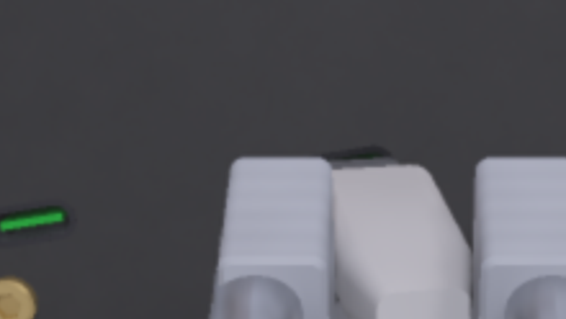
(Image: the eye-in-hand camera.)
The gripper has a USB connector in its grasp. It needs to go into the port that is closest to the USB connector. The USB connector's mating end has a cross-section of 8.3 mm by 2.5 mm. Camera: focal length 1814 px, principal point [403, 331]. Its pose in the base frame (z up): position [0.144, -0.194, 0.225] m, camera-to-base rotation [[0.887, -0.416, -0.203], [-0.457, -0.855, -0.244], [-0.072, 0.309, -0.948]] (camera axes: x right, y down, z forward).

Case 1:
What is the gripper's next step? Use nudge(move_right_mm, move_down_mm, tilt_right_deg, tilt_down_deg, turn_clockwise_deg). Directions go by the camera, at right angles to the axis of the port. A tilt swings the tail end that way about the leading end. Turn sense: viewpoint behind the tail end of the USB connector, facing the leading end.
nudge(-2.1, 2.2, -16, -11, -11)

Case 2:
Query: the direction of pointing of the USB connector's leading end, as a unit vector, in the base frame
[-0.16, 0.29, -0.94]

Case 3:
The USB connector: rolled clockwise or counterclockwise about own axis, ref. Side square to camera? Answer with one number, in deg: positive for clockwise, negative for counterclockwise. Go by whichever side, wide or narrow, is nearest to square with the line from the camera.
23

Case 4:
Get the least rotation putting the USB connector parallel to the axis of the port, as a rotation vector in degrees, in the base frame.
[-17, -9, 0]

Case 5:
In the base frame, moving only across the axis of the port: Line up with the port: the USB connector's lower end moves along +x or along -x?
-x

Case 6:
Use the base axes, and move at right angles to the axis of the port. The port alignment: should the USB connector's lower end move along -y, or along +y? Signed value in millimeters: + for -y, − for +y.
1.0
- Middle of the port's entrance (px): [346, 171]
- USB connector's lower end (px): [357, 170]
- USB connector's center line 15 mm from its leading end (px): [387, 237]
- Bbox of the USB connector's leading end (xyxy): [315, 157, 398, 184]
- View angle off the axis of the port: 14°

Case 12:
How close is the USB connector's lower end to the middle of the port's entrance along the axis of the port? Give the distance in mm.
Hard to tell when looking along the axis: roughly 5 to 24 mm. A look from the side would settle it.
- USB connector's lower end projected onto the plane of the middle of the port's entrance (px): [365, 150]
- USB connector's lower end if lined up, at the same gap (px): [336, 192]
